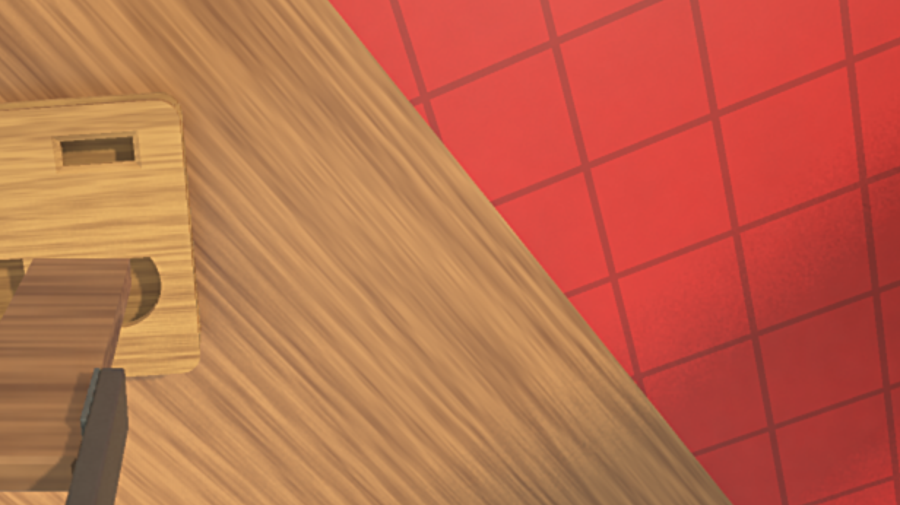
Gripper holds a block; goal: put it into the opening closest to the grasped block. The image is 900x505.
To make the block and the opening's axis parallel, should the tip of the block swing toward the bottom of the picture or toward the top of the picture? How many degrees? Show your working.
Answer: Tip at (83, 270)
50 mm back along its center line: (40, 384)
If it were straight, that would be at (41, 367)
The difference has a component of 17.2 px toward the bottom of the picture
At about 5.21 px/mm, that's 17.2 / 5.21 = 3.3 mm
Its tail end leans asin(3.3 / 50) = 4° that way, so its tip points toward the top of the picture
Answer: 4° down
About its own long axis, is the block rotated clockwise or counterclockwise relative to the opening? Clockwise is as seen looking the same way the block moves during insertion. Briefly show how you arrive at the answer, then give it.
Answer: Across its tip, its midline runs from (39, 270) to (127, 270)
Matched to the opening, that would run from (40, 272) to (127, 267)
So it's rolled about 4° clockwise
Answer: clockwise
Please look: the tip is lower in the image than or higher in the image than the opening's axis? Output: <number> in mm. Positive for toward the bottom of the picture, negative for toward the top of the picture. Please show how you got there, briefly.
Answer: Tip at (83, 270), opening at (96, 152)
Gap along the axis ≈ 82.8 mm
Pushed straight in, it lands at (121, 181)
Its miss has a component of 29.2 px toward the bottom of the picture
Scale that way ≈ 3.22 px/mm
Offset = 29.2 / 3.22 = 9.1 mm
Answer: 9.1
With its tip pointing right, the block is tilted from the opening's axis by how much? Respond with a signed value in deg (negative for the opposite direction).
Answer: 1
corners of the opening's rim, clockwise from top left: (58, 142), (132, 137), (134, 162), (62, 167)
